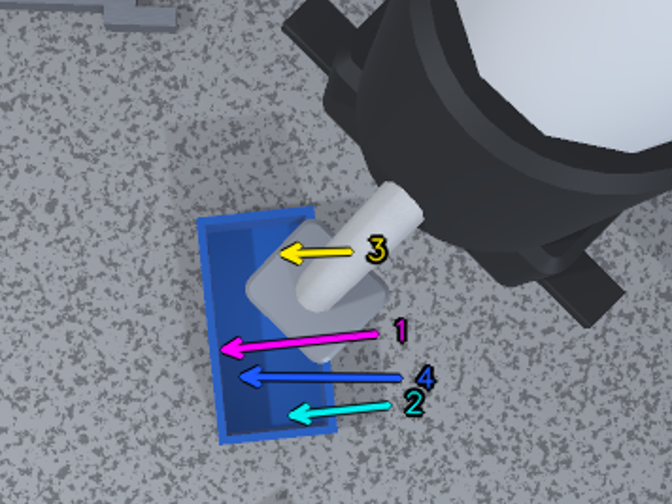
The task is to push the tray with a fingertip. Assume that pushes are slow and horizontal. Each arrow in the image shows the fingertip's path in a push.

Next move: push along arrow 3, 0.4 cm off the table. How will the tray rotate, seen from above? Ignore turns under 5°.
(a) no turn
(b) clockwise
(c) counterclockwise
c
